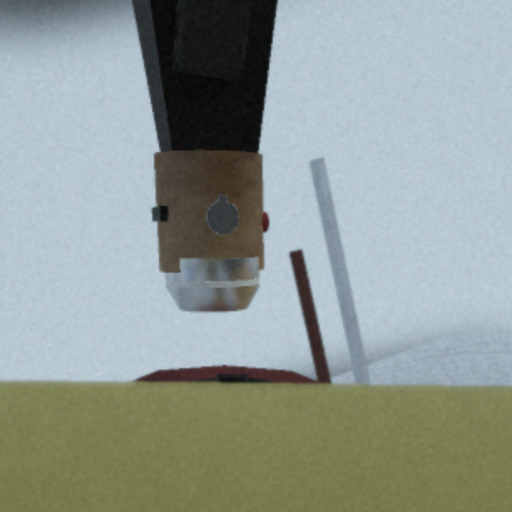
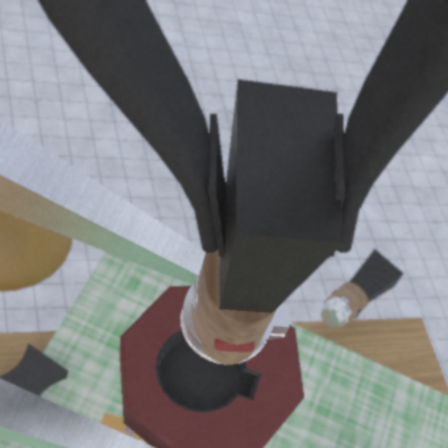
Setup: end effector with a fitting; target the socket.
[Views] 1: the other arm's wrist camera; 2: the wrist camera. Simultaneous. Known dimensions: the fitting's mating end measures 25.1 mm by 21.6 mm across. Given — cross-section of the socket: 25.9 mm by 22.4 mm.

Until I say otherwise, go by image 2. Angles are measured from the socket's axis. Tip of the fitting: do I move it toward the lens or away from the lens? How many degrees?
Away from the lens, 2°
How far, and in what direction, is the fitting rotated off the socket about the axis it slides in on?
16 degrees counterclockwise
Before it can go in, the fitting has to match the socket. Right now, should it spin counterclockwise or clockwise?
clockwise
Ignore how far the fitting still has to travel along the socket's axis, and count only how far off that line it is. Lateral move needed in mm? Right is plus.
-2 mm
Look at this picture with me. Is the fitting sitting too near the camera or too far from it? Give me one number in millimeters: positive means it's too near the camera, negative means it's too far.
-5 mm
